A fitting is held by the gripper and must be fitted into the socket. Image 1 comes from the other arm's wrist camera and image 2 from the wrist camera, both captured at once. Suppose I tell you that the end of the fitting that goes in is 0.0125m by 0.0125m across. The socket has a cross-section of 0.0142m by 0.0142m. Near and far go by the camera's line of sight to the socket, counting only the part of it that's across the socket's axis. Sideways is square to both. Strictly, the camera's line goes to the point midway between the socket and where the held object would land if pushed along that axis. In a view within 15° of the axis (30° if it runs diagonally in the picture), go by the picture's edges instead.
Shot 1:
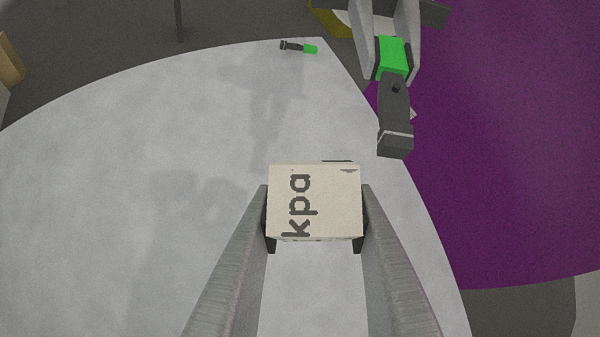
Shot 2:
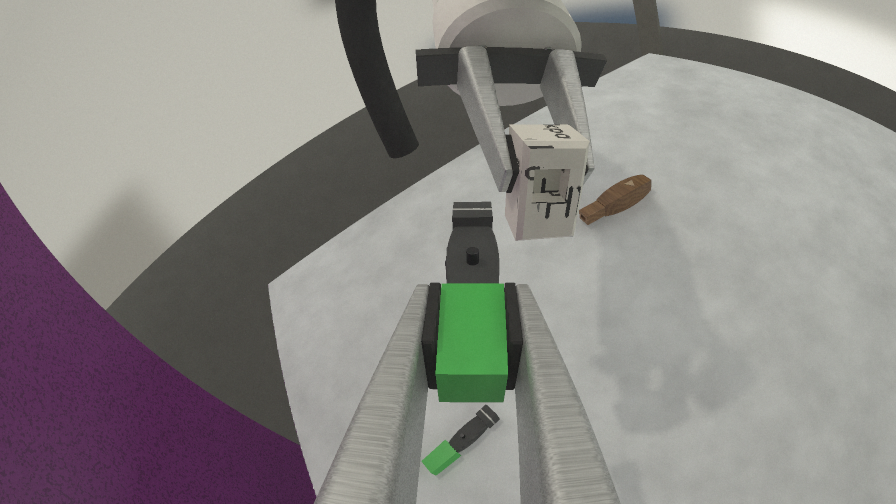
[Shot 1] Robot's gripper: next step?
Swing the fitting's back end 8 degrees to the left, pivoting on its tip. Shift the fitting 30.0 mm to the left and 11.1 mm toward the viewer. Then push it straight in.
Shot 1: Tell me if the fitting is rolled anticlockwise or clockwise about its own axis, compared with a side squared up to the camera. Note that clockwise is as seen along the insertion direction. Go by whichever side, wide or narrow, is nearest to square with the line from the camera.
Anticlockwise
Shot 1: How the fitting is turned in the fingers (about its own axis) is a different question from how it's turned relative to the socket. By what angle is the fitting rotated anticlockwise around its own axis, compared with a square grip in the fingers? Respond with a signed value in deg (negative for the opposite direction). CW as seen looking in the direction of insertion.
0
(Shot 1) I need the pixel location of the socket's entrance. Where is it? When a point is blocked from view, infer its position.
(318, 176)
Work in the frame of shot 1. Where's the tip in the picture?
(394, 153)
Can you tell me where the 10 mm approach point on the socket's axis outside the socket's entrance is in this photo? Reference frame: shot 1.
(318, 150)
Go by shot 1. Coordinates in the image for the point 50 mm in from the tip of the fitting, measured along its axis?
(390, 63)
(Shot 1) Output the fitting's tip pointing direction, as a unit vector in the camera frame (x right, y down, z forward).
[-0.15, 0.94, -0.29]
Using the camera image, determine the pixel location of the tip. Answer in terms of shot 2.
(472, 217)
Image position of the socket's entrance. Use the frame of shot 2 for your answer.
(550, 186)
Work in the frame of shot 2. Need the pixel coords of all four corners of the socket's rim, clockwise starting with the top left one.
(534, 169), (570, 168), (565, 201), (531, 203)
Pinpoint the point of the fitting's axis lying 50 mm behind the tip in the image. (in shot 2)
(472, 326)
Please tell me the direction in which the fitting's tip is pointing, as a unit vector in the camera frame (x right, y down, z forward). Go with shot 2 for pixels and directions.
[0.06, -0.57, 0.82]
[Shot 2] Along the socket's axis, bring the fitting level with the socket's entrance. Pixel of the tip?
(468, 201)
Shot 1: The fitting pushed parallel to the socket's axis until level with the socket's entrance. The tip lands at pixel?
(397, 178)
